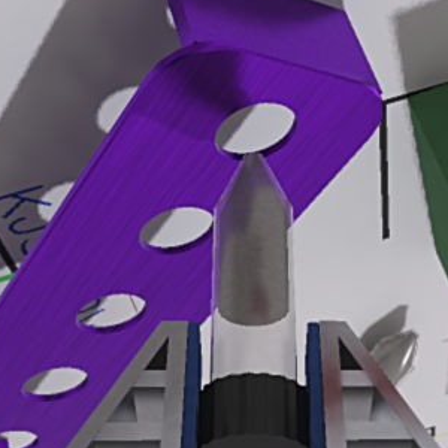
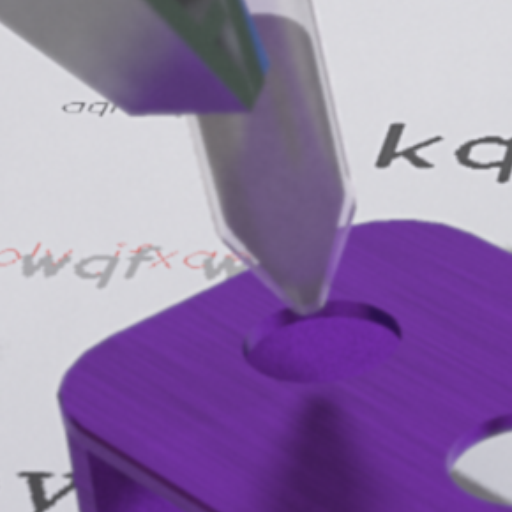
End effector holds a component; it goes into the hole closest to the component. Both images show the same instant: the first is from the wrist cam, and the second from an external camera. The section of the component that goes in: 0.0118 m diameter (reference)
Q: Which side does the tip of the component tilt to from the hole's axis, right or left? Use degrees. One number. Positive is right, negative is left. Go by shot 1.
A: 15
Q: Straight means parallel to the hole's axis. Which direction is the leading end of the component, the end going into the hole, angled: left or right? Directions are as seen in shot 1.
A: right
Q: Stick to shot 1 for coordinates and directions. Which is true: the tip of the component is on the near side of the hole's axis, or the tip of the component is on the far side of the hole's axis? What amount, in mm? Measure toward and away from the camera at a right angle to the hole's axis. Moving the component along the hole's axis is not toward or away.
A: 0.6 mm to the near side
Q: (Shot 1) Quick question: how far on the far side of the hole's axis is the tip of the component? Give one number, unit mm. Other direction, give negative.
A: -0.6
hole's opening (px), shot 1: [256, 133]
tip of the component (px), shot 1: [253, 157]
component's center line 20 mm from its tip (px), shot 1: [253, 267]
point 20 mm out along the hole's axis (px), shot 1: [291, 233]
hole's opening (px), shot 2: [322, 340]
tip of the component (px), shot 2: [307, 301]
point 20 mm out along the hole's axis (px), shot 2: [297, 129]
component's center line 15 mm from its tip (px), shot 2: [275, 169]
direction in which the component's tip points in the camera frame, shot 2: [0.13, 0.70, 0.70]
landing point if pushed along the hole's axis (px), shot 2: [313, 351]
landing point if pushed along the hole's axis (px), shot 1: [245, 134]
